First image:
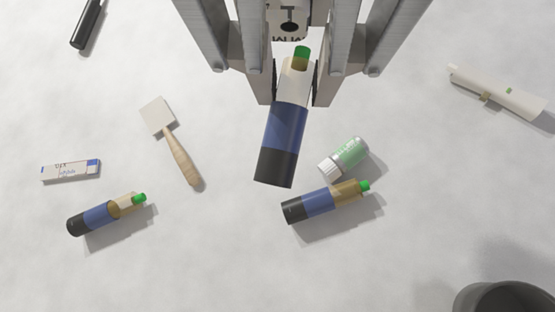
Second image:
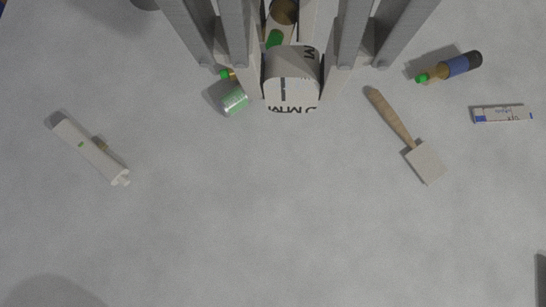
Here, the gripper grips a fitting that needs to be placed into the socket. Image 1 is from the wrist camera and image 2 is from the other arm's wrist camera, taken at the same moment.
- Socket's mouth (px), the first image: (289, 27)
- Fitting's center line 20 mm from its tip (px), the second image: (279, 25)
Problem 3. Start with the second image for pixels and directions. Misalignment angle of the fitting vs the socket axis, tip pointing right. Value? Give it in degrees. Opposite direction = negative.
-11
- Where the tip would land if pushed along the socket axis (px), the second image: (271, 64)
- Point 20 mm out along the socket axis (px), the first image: (287, 60)
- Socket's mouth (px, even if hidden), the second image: (285, 64)
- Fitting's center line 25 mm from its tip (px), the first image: (293, 92)
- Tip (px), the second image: (272, 47)
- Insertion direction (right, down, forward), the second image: [-0.05, 0.92, -0.39]
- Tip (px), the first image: (303, 48)
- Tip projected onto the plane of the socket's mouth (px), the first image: (303, 27)
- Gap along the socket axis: 12.6 mm
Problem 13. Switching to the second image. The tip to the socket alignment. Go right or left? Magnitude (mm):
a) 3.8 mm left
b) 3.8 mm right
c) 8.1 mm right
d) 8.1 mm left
c
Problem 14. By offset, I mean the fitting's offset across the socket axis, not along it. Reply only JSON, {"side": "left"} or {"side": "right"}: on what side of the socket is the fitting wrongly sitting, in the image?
{"side": "left"}
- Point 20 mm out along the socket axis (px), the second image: (286, 37)
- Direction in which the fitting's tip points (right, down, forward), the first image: [0.22, -0.97, 0.04]
